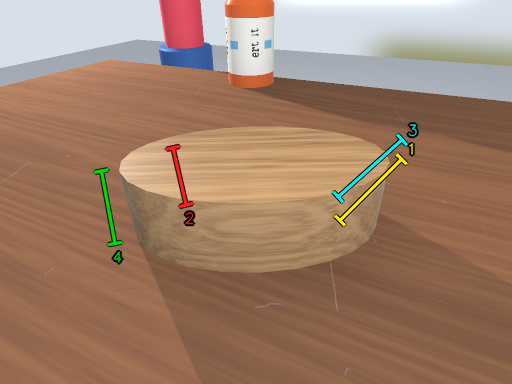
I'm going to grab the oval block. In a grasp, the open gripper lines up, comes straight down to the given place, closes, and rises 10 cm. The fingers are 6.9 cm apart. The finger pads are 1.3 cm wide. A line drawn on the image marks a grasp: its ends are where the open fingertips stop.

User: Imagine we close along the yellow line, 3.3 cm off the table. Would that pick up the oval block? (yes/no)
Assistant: no
